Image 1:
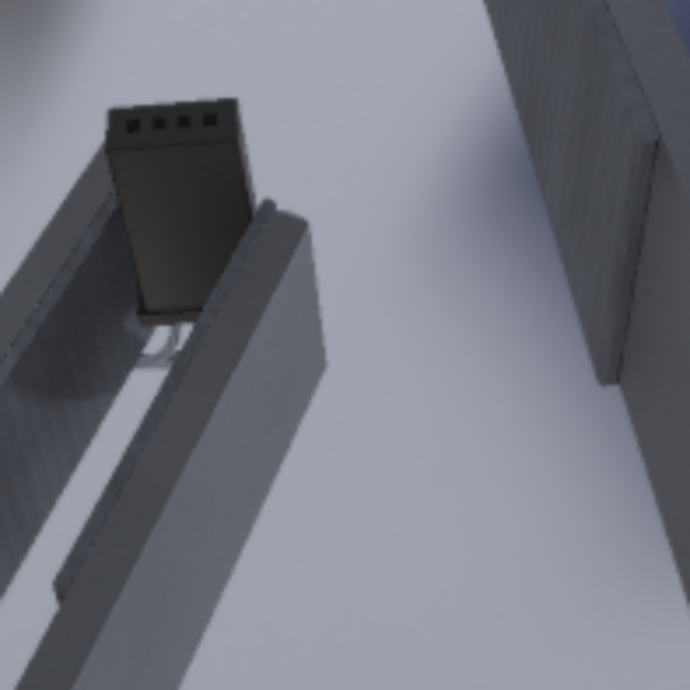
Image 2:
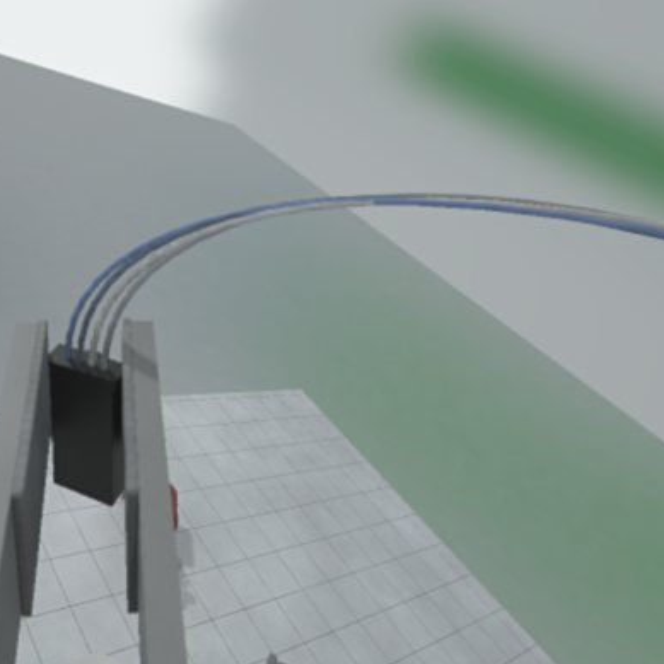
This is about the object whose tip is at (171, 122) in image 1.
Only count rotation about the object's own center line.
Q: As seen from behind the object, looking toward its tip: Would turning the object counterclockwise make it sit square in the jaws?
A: yes
